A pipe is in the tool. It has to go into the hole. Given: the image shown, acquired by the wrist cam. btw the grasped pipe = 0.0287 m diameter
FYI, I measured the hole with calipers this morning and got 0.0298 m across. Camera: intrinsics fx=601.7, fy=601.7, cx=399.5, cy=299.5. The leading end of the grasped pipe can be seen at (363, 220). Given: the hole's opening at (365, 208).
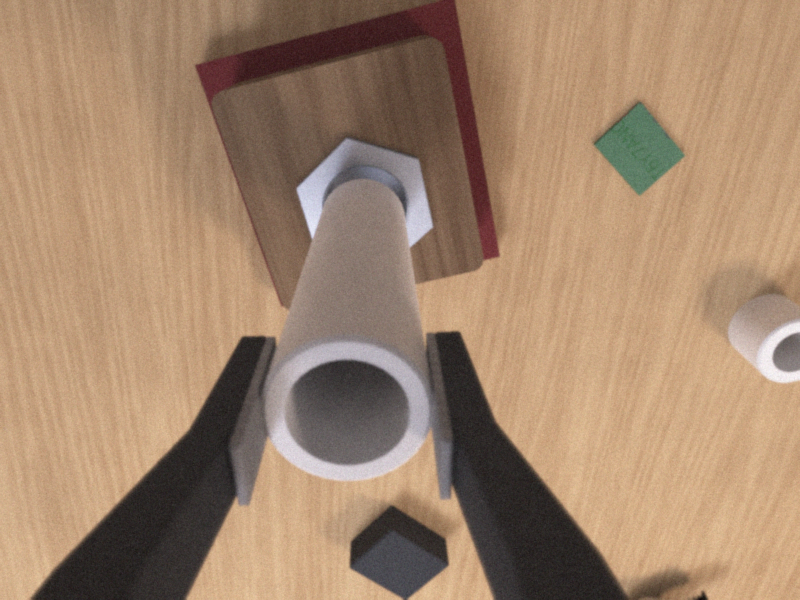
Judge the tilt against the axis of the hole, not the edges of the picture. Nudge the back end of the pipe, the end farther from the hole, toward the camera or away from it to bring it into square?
Away from it
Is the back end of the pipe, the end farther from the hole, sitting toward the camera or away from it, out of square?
Toward the camera
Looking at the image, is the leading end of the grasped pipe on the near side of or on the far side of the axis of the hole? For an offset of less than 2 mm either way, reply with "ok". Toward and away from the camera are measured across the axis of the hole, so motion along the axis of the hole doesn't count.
ok
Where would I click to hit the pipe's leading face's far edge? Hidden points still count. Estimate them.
(360, 260)
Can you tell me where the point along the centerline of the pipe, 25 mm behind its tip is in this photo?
(361, 243)
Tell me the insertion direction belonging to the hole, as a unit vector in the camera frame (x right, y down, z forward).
[-0.03, -0.43, 0.90]
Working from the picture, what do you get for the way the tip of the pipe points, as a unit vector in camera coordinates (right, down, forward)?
[-0.03, -0.40, 0.92]
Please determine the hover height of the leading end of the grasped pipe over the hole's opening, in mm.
12
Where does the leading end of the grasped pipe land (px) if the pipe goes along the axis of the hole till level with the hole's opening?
(364, 210)
